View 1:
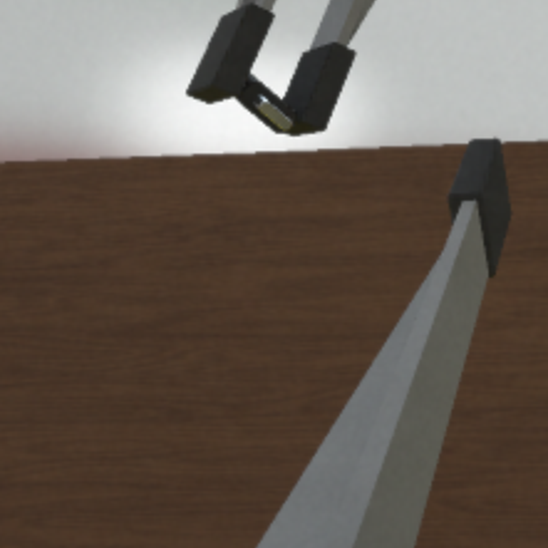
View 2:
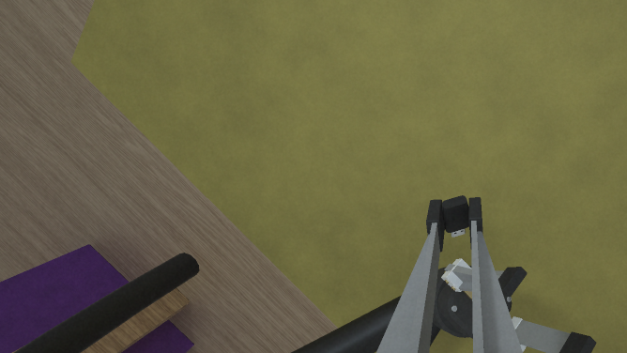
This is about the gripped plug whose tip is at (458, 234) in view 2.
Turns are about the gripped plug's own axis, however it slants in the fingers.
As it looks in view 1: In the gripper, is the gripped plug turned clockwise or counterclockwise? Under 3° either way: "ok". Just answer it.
clockwise
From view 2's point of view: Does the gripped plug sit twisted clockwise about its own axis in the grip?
no
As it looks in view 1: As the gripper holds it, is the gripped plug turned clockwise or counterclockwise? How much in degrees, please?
clockwise, 17°
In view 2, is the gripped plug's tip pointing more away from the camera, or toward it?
away
